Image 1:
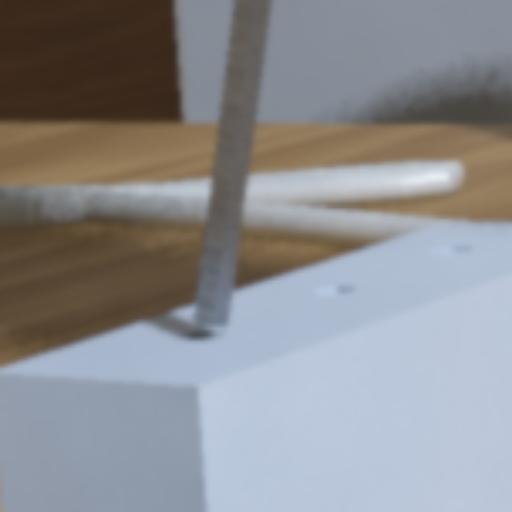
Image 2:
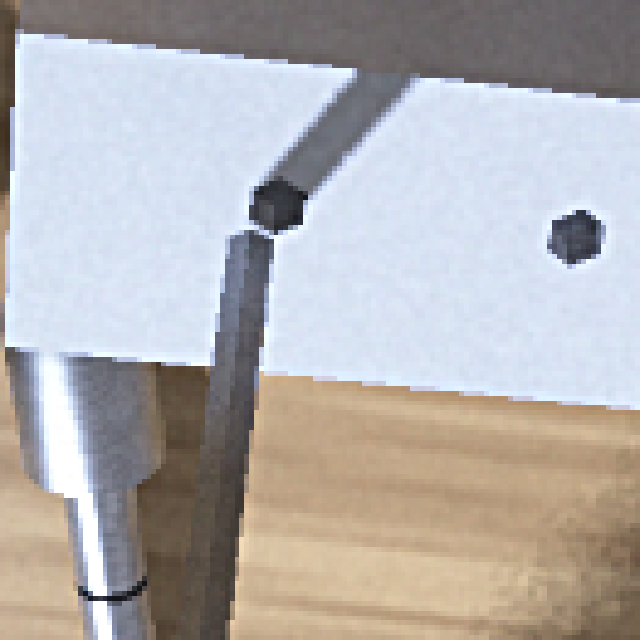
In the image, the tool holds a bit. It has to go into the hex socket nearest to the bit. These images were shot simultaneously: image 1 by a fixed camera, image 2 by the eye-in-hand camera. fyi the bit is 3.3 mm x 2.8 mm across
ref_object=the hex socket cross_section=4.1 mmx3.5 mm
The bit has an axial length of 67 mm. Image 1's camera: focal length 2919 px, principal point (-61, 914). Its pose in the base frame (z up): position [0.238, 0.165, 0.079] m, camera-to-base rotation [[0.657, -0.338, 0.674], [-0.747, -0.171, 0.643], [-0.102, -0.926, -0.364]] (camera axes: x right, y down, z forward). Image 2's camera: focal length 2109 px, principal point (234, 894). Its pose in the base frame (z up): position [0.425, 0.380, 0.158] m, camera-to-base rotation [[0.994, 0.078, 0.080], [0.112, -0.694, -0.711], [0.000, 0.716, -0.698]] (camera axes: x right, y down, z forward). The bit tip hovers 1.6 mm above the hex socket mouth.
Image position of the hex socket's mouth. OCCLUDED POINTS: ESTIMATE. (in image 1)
(203, 335)
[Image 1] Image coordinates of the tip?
(211, 321)
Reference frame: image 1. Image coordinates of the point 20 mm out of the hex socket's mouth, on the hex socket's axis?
(186, 91)
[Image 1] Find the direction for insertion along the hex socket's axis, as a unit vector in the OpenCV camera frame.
[0.10, 0.93, 0.36]
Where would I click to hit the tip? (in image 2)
(251, 245)
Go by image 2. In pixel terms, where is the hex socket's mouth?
(277, 206)
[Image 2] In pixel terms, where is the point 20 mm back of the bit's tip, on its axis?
(220, 489)
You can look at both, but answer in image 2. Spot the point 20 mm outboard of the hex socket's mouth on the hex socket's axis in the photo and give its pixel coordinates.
(282, 376)
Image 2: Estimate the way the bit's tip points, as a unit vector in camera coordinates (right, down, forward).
[0.09, -0.88, 0.47]
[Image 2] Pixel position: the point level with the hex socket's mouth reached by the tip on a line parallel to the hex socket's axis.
(250, 233)
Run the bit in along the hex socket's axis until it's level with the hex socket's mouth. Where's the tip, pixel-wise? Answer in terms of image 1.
(212, 339)
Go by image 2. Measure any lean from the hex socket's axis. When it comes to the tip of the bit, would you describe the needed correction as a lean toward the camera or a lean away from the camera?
Away
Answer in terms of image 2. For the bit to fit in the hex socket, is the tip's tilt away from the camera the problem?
No
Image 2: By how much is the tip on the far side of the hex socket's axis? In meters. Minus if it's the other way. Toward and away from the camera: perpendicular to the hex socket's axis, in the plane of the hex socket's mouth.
+0.002
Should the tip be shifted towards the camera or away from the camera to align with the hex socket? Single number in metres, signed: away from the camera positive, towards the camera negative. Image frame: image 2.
-0.002
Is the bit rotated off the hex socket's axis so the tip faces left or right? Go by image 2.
right
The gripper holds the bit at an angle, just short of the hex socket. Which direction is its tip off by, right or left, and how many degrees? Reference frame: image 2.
Right, 6 degrees
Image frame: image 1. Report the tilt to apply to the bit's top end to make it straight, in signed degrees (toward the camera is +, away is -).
-13°
